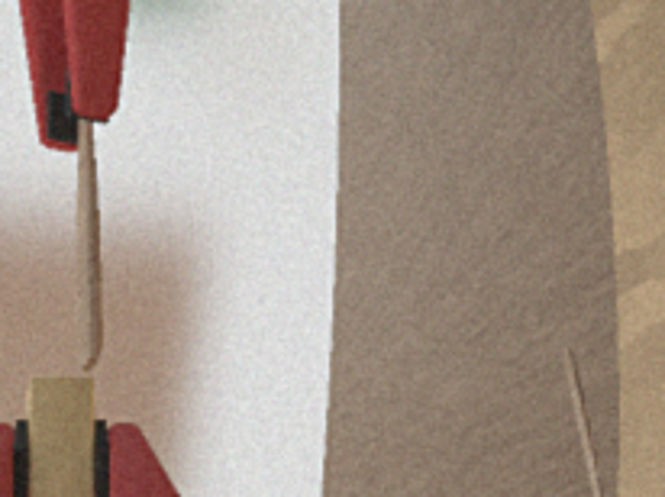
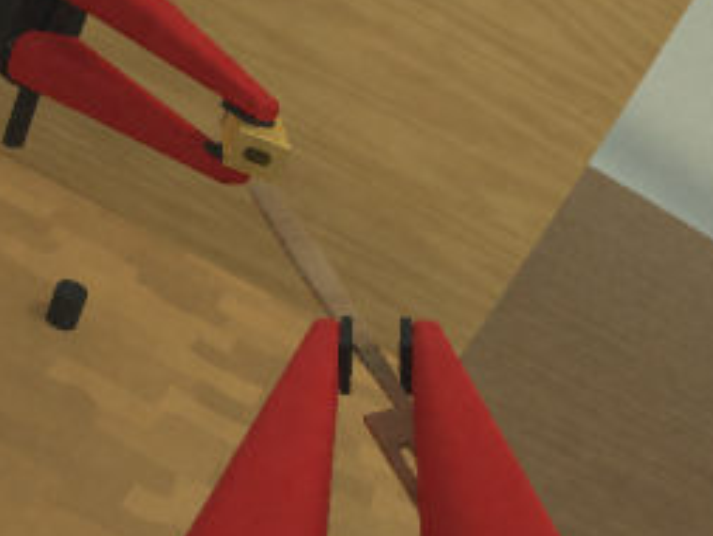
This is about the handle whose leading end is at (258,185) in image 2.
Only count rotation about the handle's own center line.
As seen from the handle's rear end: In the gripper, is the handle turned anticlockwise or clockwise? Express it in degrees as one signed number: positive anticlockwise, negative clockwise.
-2

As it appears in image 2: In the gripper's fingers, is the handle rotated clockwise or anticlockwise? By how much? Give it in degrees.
clockwise, 2°
